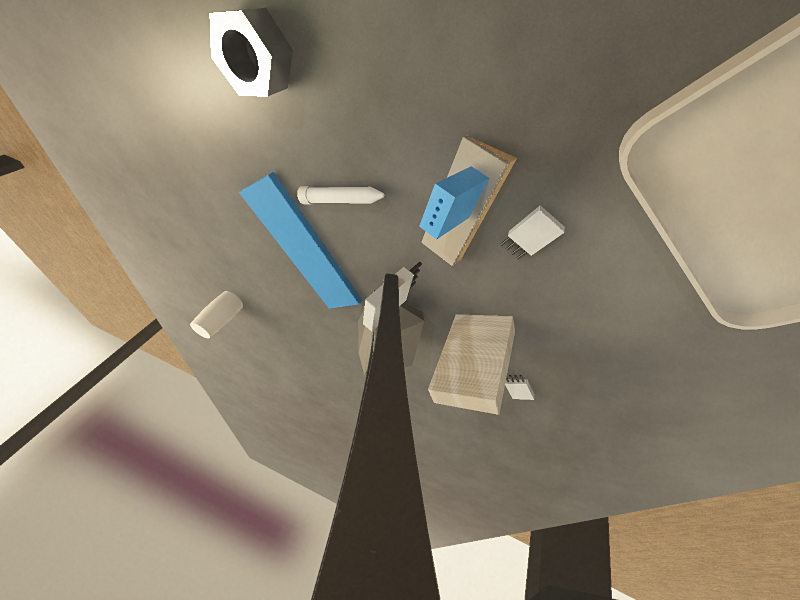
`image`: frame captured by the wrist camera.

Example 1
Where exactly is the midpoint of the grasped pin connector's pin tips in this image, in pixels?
(417, 273)

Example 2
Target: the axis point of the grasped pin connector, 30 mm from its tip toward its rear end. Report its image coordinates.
(376, 309)

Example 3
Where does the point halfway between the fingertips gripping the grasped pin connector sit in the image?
(385, 296)

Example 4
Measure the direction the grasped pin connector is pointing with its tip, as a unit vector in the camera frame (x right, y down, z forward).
[0.64, -0.59, 0.50]

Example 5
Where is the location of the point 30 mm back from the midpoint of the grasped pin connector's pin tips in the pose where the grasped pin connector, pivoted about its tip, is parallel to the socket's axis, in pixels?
(376, 303)

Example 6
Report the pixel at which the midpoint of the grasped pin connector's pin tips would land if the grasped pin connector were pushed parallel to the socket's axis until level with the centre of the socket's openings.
(452, 247)

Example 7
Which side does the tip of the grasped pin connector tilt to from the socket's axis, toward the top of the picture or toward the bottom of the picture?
Up

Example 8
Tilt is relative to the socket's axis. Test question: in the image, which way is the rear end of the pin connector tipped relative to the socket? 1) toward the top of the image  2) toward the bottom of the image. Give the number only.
2

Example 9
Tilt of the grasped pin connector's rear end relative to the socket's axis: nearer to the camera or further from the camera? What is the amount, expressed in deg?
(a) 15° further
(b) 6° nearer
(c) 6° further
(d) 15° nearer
c

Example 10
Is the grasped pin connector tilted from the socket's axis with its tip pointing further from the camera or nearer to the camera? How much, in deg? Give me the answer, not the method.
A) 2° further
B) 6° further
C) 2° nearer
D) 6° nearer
D

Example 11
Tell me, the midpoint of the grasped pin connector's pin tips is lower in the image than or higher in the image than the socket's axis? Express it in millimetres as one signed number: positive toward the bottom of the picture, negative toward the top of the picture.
21
